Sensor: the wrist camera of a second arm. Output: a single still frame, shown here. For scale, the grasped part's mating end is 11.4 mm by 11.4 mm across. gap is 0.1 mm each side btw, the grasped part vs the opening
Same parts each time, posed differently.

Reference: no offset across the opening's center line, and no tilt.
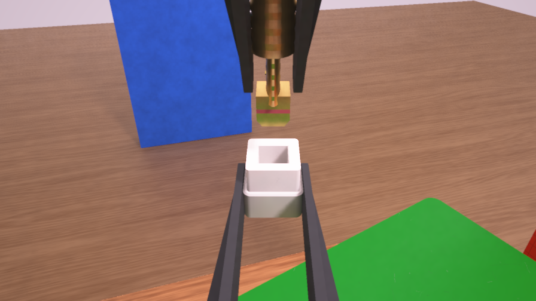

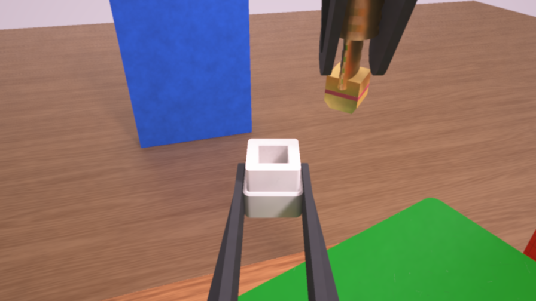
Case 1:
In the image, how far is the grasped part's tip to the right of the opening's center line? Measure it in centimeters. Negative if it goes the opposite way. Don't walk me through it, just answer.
2.50
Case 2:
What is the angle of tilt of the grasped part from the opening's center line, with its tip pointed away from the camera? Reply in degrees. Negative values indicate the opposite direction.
2
